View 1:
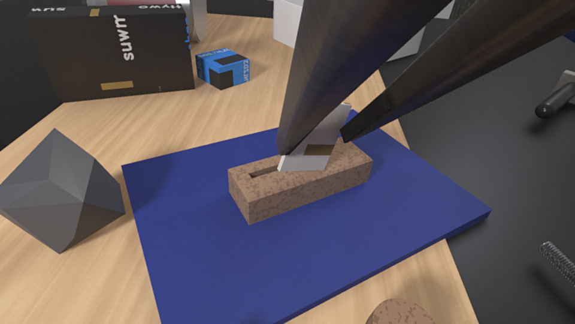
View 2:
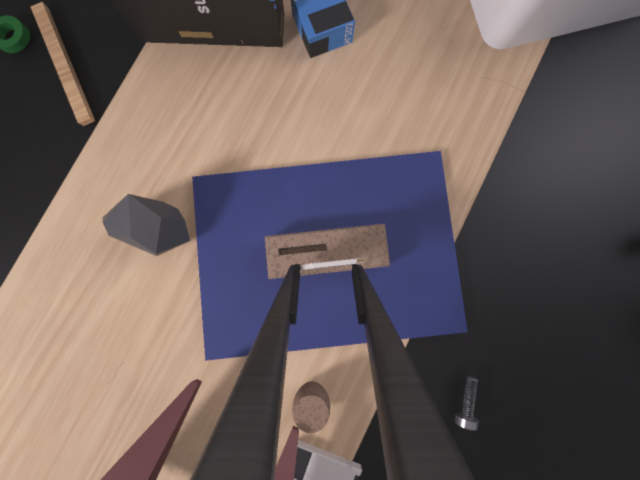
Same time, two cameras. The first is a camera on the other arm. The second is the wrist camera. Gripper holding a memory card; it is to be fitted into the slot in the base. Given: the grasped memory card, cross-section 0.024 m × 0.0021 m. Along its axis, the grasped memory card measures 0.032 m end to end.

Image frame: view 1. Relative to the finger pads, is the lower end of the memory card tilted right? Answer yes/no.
no
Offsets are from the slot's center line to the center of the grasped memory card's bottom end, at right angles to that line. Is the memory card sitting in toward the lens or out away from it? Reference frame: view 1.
in
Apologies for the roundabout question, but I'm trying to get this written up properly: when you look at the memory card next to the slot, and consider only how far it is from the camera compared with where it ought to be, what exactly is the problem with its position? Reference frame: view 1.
It's too close to the camera
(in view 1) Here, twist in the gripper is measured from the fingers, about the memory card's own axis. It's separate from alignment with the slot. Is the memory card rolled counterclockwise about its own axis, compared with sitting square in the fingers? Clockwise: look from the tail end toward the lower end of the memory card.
yes
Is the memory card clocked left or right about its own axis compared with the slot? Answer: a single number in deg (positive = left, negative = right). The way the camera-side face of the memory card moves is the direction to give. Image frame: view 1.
0
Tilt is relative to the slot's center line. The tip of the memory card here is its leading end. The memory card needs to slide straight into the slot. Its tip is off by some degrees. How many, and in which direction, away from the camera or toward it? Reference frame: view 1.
9 degrees, toward the camera.
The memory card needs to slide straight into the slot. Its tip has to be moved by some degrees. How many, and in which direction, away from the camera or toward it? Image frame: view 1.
9 degrees, away from the camera.
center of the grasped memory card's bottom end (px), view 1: (301, 169)
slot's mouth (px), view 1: (276, 167)
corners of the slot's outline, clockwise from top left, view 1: (248, 173), (298, 158), (302, 162), (251, 178)
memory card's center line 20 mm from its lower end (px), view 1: (317, 128)
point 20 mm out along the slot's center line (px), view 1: (278, 129)
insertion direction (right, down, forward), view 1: [-0.06, 0.79, 0.61]
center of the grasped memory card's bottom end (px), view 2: (317, 266)
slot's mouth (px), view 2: (302, 249)
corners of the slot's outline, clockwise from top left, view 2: (278, 248), (326, 243), (326, 250), (278, 255)
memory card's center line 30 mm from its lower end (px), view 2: (337, 263)
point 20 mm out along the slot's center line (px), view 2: (300, 246)
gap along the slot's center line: 3.7 mm
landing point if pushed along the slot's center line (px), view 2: (317, 266)
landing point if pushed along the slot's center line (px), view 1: (300, 176)
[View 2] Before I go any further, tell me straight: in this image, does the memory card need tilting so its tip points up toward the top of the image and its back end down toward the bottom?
Yes
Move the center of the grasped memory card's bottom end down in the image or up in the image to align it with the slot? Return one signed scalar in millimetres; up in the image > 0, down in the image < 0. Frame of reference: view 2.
9.0
